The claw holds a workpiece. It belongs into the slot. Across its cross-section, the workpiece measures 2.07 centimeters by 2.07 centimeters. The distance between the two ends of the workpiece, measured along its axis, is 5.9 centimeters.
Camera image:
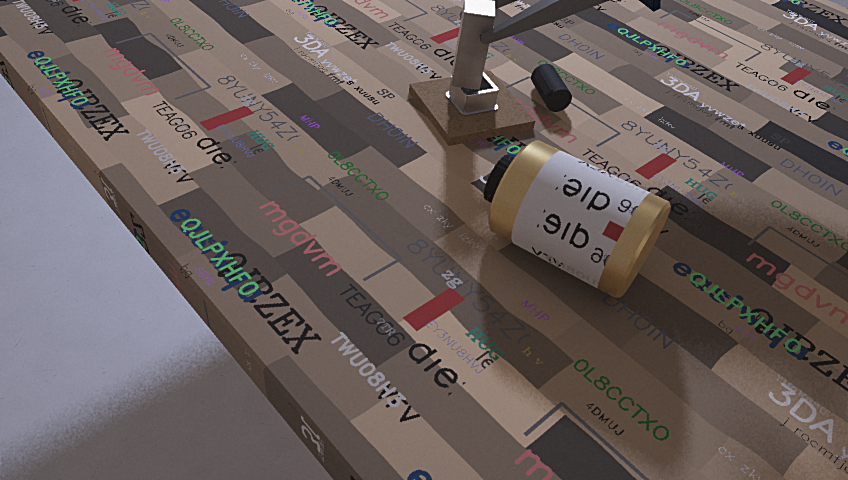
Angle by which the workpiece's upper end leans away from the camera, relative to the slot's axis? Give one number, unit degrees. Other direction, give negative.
-2

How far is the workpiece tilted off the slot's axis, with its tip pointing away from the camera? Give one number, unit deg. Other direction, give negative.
+2

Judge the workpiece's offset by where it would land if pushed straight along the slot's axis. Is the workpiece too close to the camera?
Yes.

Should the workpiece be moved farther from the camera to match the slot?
Yes

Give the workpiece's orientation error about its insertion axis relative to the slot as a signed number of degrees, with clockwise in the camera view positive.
28°

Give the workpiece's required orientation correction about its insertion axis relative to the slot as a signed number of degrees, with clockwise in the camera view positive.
-28°

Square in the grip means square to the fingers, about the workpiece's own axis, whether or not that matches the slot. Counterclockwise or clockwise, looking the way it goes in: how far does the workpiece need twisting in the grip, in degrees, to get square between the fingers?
counterclockwise, 28 degrees

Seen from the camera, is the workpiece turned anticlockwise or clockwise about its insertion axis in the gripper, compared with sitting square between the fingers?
Clockwise

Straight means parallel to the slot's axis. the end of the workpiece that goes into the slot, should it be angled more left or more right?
right

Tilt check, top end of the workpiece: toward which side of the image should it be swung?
Left

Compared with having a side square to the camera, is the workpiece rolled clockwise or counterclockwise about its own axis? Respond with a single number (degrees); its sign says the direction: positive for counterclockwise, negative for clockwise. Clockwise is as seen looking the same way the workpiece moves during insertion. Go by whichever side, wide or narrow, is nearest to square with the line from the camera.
+5
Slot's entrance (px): (474, 82)
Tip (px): (465, 80)
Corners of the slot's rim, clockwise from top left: (455, 77), (480, 72), (494, 88), (468, 93)
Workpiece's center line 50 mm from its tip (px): (477, 18)
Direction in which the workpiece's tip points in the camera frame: [-0.12, 0.67, 0.73]

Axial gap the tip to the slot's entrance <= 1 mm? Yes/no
No
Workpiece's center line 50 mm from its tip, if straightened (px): (475, 16)
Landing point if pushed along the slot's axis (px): (464, 84)
